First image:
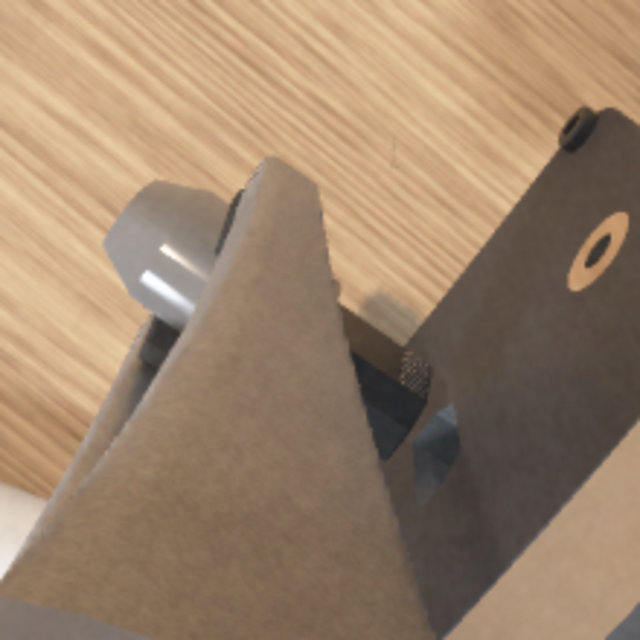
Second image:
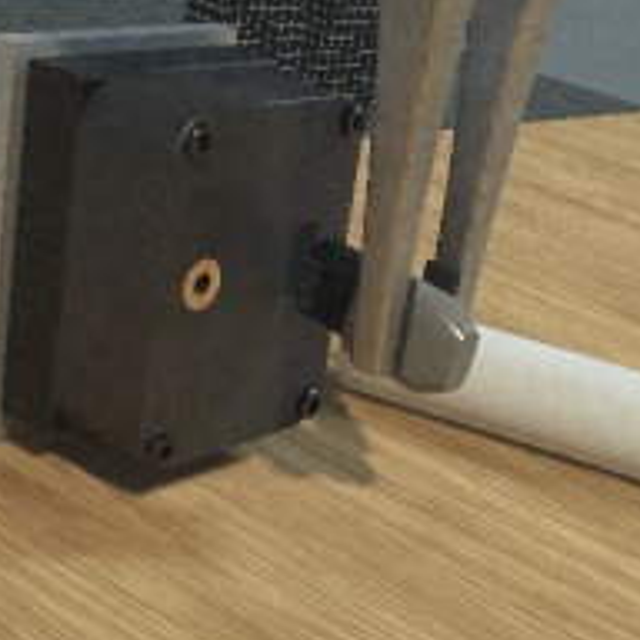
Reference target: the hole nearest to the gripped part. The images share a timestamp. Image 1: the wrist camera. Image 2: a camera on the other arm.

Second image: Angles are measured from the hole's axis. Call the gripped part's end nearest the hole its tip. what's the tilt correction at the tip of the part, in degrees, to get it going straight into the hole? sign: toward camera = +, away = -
-4°

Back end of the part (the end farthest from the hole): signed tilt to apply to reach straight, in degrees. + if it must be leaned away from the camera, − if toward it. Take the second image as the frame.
-4°

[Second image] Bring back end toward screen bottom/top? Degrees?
Toward screen top, 7°

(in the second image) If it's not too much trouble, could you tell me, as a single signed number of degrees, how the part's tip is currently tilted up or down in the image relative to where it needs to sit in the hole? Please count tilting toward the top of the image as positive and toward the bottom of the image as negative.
+7°

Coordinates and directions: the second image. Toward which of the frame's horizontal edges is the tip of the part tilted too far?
Toward the top edge

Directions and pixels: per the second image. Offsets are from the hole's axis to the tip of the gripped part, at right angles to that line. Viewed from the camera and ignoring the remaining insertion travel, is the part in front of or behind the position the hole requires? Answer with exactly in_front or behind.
in_front

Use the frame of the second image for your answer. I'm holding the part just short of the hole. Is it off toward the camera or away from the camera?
It's off toward the camera.

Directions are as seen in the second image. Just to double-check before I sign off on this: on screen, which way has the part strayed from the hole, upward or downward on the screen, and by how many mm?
Downward, 2 mm
